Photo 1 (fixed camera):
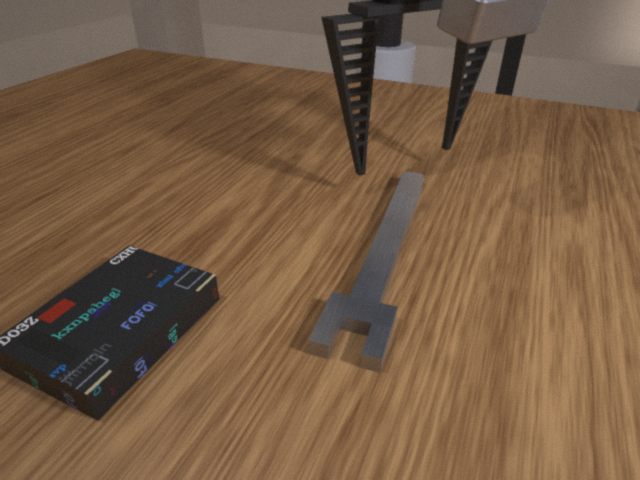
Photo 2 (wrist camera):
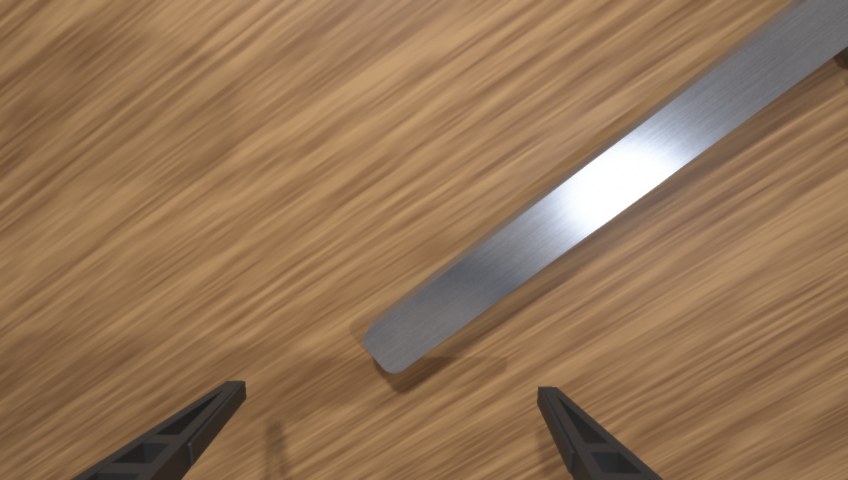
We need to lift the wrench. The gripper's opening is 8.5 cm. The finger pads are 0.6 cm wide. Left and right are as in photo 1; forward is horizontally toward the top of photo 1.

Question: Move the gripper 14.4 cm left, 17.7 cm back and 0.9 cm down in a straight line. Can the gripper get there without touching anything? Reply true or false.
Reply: false
